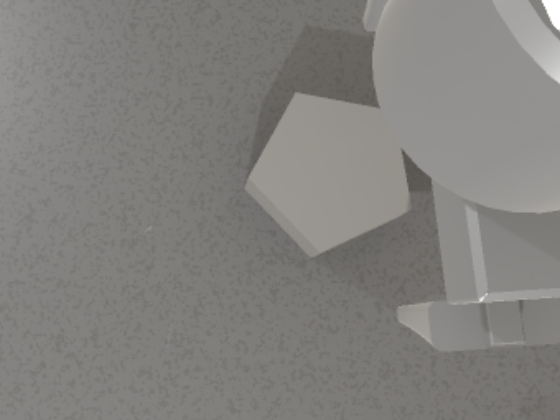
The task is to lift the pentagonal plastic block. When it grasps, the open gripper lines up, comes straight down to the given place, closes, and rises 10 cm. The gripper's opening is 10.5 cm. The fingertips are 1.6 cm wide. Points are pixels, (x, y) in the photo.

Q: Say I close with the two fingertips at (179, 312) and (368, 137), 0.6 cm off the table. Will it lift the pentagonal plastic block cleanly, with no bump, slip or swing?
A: No.
